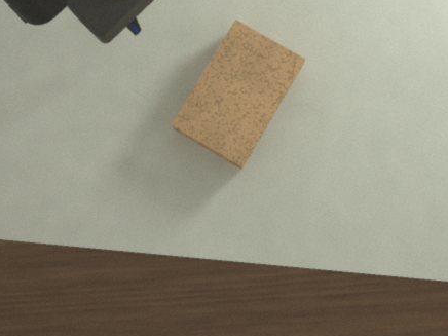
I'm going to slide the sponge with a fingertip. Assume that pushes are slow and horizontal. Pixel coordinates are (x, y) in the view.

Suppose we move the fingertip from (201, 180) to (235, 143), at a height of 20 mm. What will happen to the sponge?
It slides, and turns counterclockwise by about 5° (seen from above).
